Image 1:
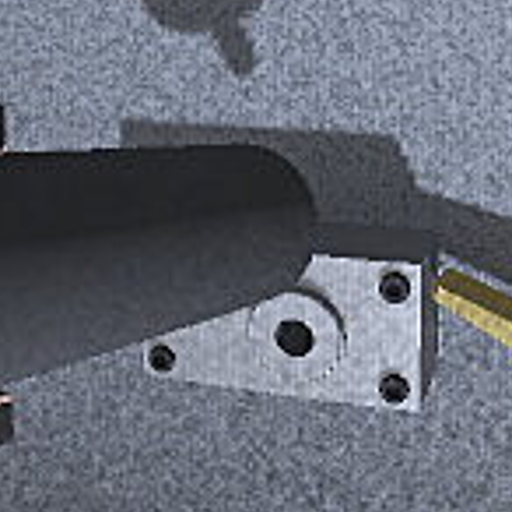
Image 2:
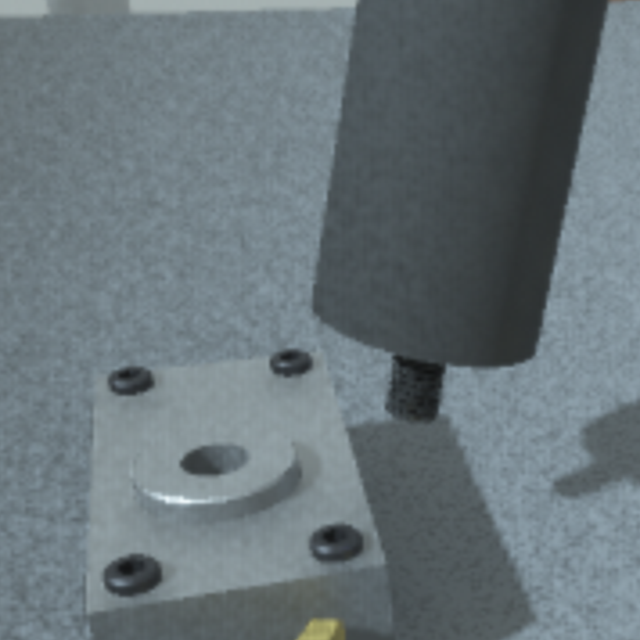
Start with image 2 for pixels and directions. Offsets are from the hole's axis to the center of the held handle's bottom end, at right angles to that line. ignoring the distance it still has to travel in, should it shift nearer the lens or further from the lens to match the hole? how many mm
nearer the lens, 5.8 mm
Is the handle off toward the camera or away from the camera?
away from the camera
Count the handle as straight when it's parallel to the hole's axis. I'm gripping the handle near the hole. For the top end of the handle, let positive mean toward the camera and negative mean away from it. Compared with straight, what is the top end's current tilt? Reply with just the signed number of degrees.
-4
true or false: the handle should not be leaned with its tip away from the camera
false
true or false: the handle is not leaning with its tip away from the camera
true
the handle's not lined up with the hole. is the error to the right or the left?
to the right
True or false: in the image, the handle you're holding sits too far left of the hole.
False
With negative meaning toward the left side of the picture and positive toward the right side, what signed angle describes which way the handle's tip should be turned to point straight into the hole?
+15°
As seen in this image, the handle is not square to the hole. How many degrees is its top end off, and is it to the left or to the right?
15 degrees, to the right
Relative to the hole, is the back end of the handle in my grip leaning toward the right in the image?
Yes
